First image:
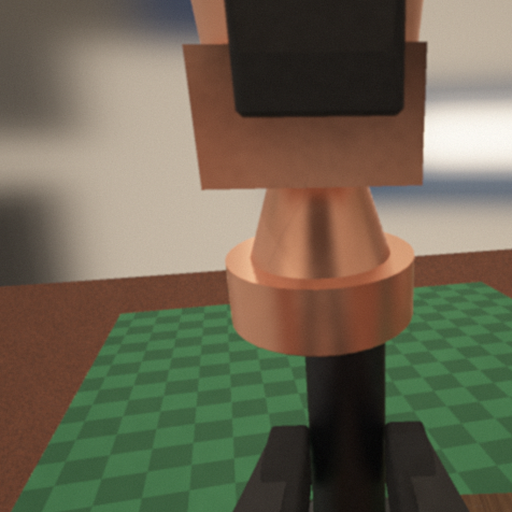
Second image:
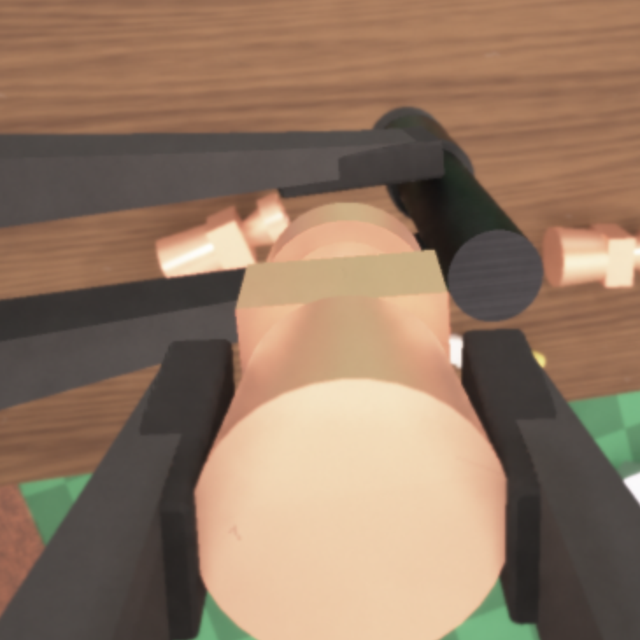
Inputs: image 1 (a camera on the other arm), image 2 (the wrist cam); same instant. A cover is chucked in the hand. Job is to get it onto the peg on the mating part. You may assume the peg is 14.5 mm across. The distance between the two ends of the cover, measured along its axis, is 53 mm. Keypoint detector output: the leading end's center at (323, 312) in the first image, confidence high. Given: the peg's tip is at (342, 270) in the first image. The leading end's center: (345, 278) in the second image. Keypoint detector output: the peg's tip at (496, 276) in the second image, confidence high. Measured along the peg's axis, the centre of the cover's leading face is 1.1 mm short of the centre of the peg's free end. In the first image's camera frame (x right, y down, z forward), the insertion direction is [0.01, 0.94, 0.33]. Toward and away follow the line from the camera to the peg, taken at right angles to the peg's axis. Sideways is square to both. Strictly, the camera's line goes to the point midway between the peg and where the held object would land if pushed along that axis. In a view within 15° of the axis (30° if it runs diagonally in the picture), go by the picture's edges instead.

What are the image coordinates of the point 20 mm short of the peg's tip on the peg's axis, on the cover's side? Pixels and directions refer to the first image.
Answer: (339, 149)
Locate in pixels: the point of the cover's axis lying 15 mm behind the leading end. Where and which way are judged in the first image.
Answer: (318, 199)
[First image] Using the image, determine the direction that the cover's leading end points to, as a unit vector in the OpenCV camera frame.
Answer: [0.01, 0.91, 0.40]
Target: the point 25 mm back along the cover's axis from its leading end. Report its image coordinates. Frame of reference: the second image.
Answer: (348, 363)
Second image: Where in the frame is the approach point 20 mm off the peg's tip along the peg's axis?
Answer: (537, 337)
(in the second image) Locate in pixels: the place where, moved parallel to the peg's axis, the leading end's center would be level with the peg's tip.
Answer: (345, 275)
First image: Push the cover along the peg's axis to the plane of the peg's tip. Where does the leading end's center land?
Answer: (323, 320)
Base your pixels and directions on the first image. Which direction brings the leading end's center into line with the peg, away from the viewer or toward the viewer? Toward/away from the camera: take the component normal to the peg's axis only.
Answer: Away
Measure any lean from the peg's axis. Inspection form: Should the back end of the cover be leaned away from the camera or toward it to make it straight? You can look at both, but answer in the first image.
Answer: The back end should be leaned 5° away from the camera.
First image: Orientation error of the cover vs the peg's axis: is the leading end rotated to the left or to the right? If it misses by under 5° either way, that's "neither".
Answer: neither
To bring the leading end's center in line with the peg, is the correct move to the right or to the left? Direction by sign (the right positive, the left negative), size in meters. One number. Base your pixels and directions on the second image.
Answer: 0.0200
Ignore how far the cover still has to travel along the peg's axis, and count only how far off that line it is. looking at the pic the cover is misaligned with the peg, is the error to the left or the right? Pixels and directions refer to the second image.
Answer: to the left
